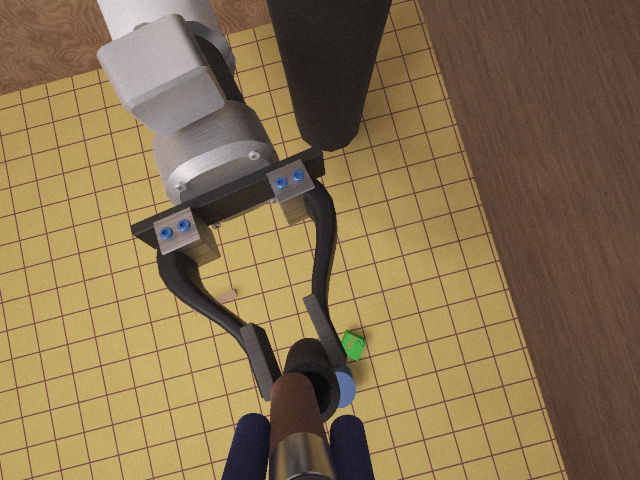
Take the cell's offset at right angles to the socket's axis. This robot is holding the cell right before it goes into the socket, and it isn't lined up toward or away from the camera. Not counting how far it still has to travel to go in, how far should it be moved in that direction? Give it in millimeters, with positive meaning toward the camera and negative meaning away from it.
-0.7 mm
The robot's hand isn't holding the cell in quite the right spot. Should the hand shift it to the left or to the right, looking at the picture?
It should shift it to the right.
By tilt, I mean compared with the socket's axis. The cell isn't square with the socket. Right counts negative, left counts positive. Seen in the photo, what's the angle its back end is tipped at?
-6°
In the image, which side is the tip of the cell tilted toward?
Left
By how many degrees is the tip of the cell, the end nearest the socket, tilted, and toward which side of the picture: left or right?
6° to the left
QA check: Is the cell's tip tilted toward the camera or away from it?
The tip is tilted 5° toward the camera.
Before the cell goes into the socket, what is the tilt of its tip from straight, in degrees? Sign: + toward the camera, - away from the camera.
+5°
